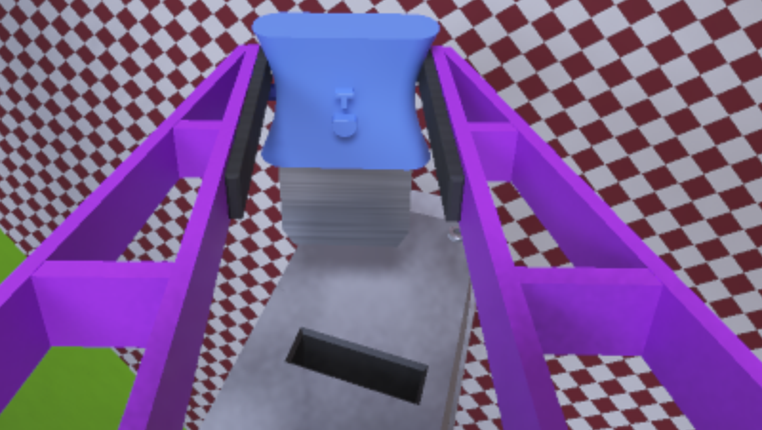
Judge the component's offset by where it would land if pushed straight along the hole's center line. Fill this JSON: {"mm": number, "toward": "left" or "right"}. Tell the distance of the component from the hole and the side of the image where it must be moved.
{"mm": 2.7, "toward": "right"}
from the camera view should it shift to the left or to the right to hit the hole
to the right
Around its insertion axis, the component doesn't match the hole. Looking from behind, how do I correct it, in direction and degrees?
Clockwise by 16°
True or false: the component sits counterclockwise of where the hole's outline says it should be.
True.
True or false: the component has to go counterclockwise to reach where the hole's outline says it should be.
False.
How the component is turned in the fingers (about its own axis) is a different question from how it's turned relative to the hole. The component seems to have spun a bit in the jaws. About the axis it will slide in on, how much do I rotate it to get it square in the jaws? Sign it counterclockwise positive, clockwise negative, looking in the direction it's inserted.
2°
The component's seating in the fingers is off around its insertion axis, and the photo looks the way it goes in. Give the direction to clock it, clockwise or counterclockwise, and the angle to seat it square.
counterclockwise, 2°
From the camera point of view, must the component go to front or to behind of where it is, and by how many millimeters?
To front, 10.2 mm
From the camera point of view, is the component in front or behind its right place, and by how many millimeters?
Behind, 10.2 mm
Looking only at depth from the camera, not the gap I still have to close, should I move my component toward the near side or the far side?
Toward the near side.
